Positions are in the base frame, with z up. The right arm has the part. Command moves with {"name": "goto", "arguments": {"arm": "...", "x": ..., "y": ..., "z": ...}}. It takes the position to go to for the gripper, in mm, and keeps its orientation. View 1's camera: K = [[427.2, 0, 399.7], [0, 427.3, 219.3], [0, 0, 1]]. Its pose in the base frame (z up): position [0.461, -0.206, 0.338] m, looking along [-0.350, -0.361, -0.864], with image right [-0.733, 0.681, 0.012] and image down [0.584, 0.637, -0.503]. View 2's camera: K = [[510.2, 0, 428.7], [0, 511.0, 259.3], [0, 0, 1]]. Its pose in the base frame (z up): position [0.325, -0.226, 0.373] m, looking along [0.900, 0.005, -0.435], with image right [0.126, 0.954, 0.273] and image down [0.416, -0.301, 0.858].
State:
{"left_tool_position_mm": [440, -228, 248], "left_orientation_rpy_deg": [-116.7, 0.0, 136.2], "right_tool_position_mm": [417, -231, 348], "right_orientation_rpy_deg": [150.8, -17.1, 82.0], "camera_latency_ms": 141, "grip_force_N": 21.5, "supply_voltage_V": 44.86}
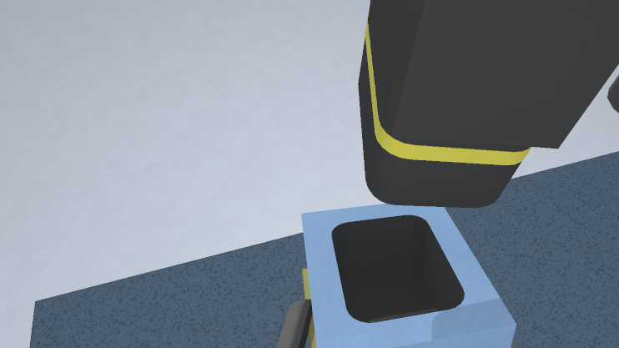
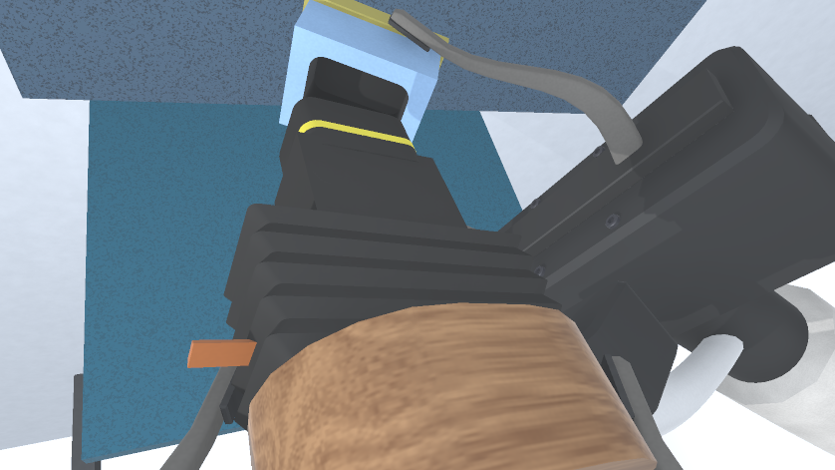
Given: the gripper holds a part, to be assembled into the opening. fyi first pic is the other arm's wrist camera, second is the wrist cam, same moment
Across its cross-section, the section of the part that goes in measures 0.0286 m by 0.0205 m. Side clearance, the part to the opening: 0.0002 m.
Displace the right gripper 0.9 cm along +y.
{"name": "goto", "arguments": {"arm": "right", "x": 417, "y": -222, "z": 348}}
